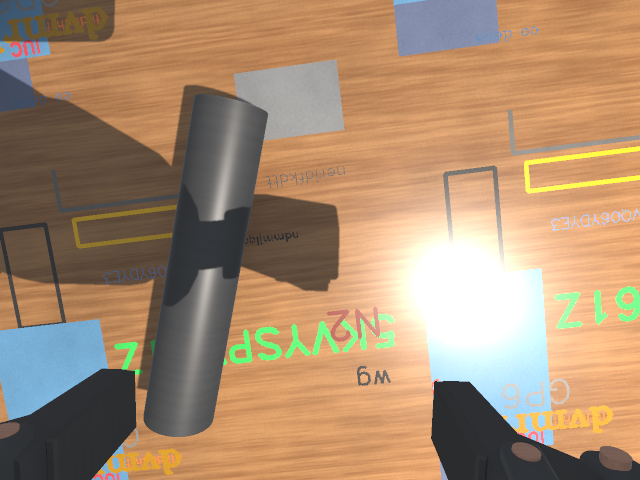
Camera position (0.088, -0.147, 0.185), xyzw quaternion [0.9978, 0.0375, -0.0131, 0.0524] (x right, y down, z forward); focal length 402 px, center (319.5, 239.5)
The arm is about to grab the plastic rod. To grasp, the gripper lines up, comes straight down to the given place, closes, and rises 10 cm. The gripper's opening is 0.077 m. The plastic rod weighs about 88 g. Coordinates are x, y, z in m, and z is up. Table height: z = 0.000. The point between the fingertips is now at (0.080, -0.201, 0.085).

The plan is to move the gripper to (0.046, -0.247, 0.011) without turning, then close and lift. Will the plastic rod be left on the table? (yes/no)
no
